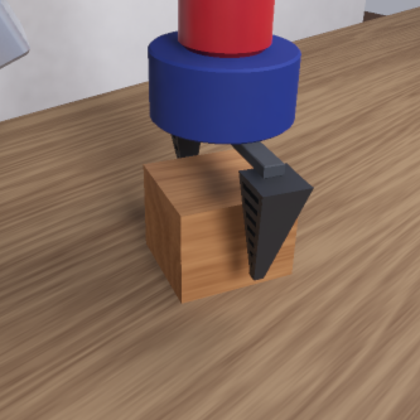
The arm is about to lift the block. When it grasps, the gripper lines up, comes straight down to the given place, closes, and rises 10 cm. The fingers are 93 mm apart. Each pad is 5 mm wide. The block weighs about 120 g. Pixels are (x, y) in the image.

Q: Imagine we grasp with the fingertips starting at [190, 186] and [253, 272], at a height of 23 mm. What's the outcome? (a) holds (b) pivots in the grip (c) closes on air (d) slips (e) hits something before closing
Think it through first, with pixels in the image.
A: Way in: clear.
The fingers overlap it by 30 mm from their tips.
Width at the pads: 58 mm
Once gripped, the pads press on it head-on.
Weight: about 120 g
Center of mass: [218, 219], 1 mm horizontally from the middle of where it's gripped
The pads can hold that.
Answer: a
